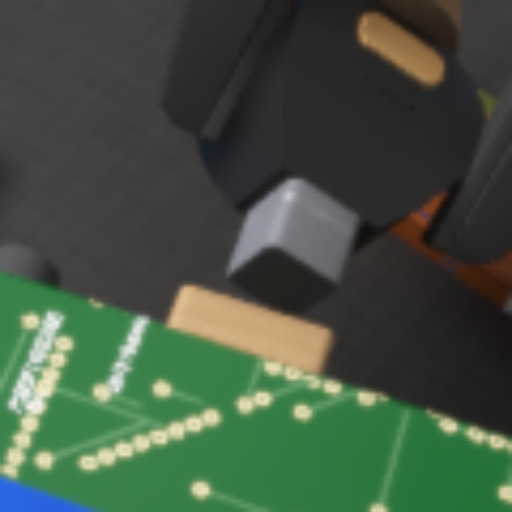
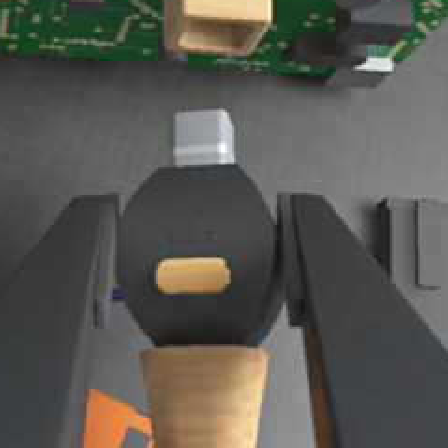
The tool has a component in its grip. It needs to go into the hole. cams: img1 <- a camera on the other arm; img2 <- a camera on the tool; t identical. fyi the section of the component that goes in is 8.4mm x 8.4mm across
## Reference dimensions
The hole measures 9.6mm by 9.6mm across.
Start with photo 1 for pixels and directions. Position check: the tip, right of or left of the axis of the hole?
Right

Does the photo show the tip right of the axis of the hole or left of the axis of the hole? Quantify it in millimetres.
1.2 mm right

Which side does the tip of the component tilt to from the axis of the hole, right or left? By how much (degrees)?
0.0°

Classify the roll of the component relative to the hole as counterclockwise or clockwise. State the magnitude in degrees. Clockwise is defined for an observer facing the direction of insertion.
23.5° counterclockwise

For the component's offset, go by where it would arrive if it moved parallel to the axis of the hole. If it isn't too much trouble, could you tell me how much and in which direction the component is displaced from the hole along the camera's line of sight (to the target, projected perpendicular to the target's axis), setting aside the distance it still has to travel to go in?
4.5 mm away from the camera

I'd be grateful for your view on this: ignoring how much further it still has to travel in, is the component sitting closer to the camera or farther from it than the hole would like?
farther

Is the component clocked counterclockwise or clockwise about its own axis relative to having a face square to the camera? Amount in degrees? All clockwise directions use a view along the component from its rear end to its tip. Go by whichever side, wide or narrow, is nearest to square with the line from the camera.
24.2° counterclockwise

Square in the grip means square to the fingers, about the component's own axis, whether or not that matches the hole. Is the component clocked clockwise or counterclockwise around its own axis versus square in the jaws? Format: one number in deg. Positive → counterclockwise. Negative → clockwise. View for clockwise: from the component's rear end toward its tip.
+10.6
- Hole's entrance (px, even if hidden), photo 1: x=244, y=348
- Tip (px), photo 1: x=281, y=282
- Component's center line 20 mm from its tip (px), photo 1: x=332, y=134
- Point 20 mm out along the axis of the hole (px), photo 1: x=301, y=186
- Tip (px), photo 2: x=202, y=120
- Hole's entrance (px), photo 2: x=216, y=35
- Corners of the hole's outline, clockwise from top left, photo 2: x=191, y=19, x=256, y=24, x=239, y=51, x=177, y=46
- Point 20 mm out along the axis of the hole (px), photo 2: x=217, y=163
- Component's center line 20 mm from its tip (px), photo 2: x=202, y=249
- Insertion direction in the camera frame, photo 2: [0.02, -0.96, 0.28]
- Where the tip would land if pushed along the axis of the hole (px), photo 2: x=201, y=47
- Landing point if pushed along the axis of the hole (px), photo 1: x=248, y=379
